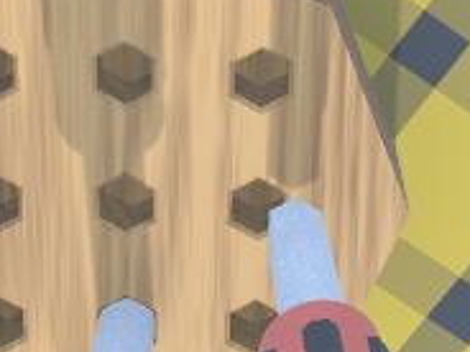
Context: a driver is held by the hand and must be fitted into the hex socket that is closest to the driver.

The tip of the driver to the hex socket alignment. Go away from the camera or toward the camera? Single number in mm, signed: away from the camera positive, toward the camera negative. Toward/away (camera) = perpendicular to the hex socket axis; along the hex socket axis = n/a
0.0

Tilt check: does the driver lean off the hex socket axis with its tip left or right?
left

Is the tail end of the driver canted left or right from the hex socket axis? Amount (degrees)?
right, 4°

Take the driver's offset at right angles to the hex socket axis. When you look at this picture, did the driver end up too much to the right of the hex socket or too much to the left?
right

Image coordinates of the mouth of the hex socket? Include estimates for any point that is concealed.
(258, 208)

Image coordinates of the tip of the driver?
(294, 223)

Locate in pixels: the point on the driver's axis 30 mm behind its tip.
(311, 311)

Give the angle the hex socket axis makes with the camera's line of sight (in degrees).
23°

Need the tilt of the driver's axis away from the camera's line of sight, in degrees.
24°

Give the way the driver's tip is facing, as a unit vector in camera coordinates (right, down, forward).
[-0.12, -0.37, 0.92]

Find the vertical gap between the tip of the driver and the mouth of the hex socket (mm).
6.1 mm

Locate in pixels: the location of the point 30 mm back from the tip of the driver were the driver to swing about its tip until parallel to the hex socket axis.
(297, 311)

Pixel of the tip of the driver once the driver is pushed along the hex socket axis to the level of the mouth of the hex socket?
(293, 207)

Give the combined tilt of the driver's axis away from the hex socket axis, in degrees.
4°
